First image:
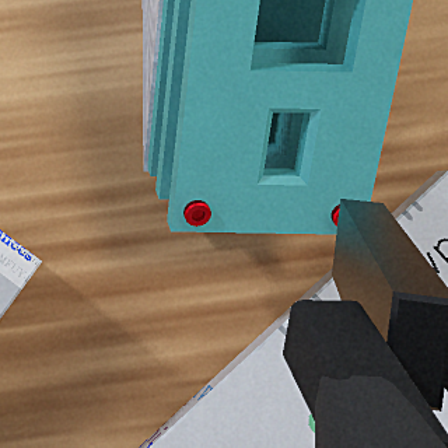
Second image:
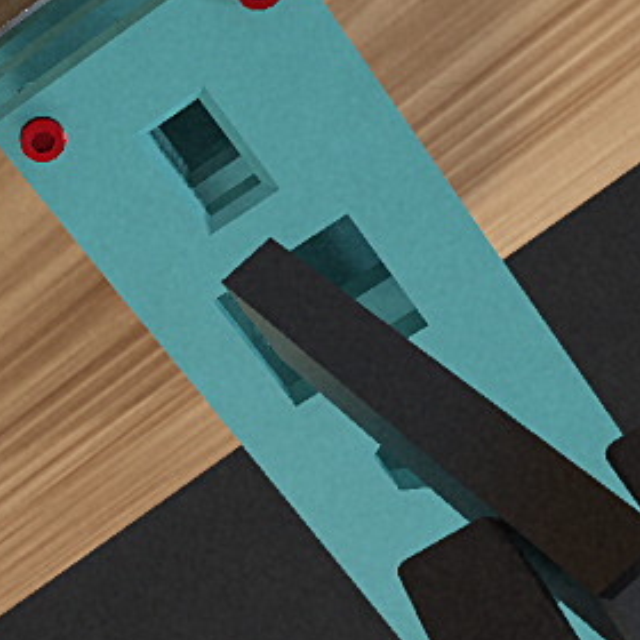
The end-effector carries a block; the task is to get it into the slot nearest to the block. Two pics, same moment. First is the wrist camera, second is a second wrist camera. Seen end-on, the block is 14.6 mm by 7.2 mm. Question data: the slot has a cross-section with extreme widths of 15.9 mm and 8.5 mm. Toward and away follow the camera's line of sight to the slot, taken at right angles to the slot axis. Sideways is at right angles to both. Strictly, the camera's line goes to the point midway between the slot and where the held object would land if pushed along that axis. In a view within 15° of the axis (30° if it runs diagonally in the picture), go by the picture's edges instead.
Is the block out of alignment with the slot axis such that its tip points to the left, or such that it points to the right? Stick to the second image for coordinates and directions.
Left
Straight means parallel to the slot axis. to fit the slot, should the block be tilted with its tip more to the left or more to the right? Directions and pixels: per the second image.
right
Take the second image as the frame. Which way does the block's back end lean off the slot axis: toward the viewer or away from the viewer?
Away
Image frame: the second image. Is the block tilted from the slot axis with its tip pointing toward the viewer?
Yes
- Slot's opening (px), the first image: (288, 147)
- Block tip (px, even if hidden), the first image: (356, 238)
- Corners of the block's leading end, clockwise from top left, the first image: (343, 201), (378, 205), (369, 275), (335, 270)
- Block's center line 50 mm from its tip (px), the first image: (412, 341)
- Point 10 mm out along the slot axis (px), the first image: (303, 166)
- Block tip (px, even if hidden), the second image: (272, 296)
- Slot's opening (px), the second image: (206, 162)
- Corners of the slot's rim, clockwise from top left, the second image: (148, 137), (200, 101), (264, 187), (212, 221)
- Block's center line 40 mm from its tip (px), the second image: (536, 510)
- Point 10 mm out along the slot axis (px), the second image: (220, 191)
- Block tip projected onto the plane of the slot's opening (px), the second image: (205, 161)
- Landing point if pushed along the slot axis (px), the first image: (288, 148)
